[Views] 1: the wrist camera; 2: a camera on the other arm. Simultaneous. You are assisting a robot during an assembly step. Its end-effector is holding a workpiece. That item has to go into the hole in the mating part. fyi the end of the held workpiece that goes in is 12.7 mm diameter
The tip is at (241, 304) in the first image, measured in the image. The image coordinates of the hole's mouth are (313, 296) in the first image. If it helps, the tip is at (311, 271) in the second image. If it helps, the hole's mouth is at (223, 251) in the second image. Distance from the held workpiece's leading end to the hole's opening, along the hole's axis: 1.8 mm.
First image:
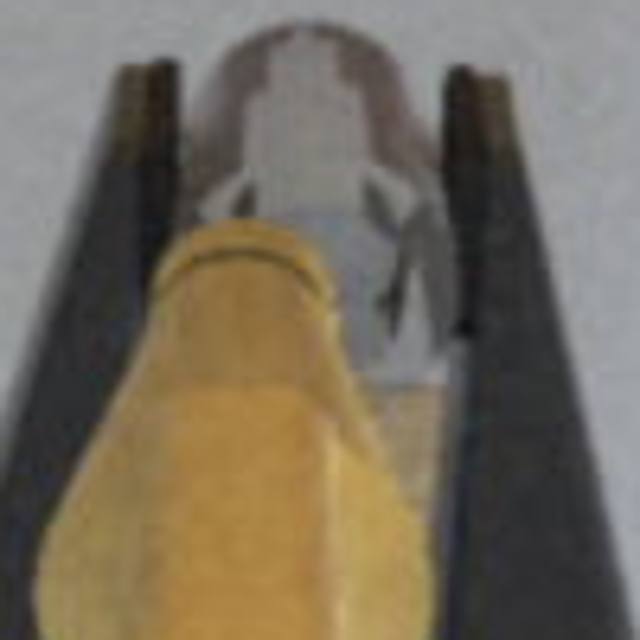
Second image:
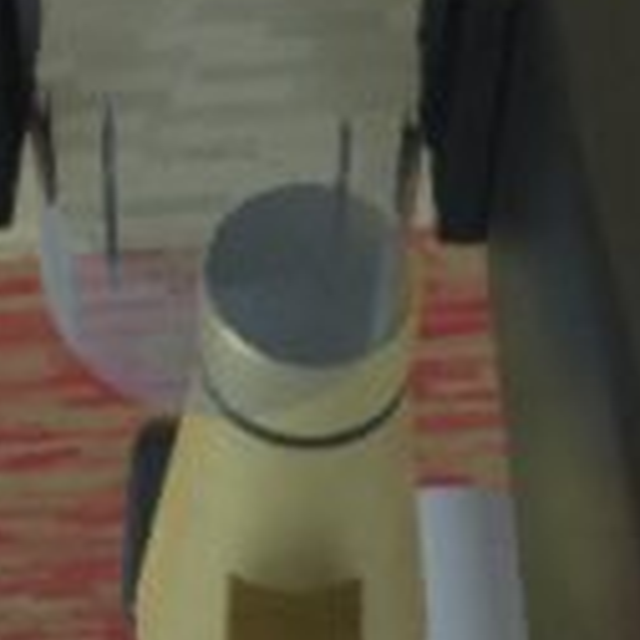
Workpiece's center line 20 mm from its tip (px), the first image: (238, 420)
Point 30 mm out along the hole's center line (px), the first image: (320, 479)
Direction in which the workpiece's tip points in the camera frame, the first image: [0.03, -0.55, 0.84]
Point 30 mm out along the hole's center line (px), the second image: (216, 506)
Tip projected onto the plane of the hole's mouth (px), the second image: (312, 254)
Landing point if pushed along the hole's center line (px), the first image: (242, 295)
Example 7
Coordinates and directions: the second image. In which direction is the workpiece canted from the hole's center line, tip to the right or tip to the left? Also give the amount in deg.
0 deg
